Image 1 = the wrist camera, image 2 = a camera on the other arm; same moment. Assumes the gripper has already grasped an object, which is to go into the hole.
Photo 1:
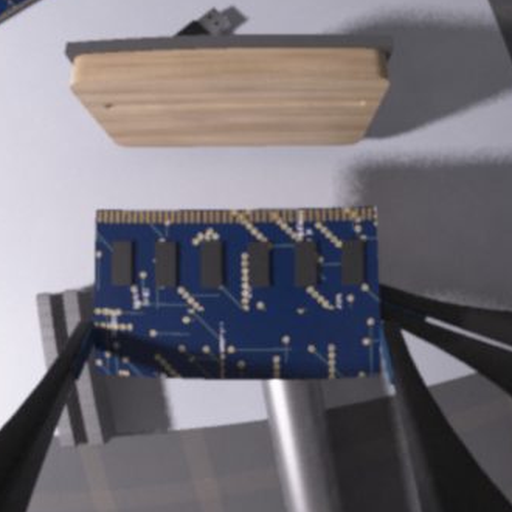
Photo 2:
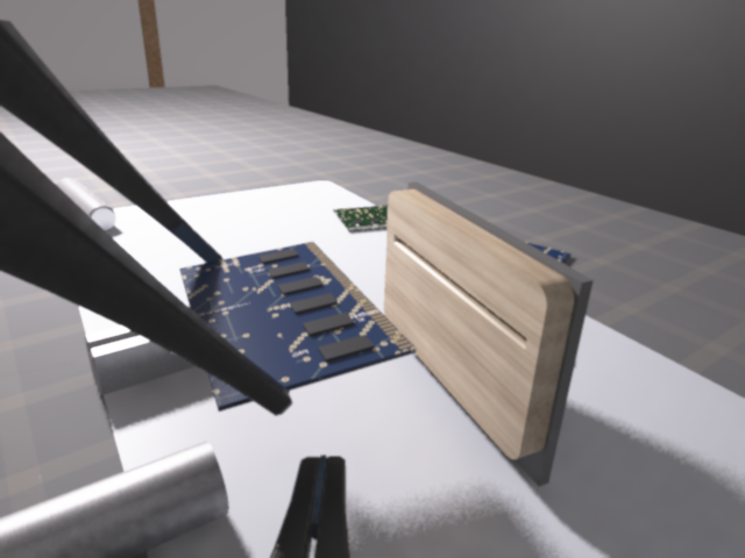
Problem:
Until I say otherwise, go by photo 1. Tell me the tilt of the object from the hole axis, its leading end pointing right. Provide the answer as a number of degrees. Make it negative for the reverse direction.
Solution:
0
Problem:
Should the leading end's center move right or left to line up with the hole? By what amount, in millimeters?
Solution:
0.4 mm left
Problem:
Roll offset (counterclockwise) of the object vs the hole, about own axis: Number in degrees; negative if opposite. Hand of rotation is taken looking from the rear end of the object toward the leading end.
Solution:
2
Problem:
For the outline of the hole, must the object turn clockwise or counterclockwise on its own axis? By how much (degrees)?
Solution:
2 deg clockwise
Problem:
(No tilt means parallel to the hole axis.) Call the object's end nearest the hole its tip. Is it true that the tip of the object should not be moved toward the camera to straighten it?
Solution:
Yes
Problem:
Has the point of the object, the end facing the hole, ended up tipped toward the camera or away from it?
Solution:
Toward the camera
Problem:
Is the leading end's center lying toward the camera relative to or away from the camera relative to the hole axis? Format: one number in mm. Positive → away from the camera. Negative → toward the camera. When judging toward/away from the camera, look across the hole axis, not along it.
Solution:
-5.2
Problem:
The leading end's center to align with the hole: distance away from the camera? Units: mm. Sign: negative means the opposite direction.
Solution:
5.2
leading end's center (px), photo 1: (232, 209)
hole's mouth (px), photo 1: (232, 104)
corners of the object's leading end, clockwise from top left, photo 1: (102, 209), (369, 206), (368, 207), (103, 210)
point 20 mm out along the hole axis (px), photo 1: (231, 161)
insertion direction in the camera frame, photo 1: [-0.02, -0.95, 0.31]
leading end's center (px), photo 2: (354, 285)
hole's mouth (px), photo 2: (447, 281)
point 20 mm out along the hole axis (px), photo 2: (398, 290)
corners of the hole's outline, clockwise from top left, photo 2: (396, 237), (522, 337), (521, 344), (395, 242)
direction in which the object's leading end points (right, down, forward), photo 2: [0.91, -0.21, 0.35]
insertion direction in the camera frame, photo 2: [0.91, -0.14, 0.38]
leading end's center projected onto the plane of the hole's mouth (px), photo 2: (450, 269)
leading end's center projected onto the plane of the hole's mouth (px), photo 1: (233, 98)
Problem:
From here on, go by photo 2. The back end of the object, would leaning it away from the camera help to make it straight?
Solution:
No
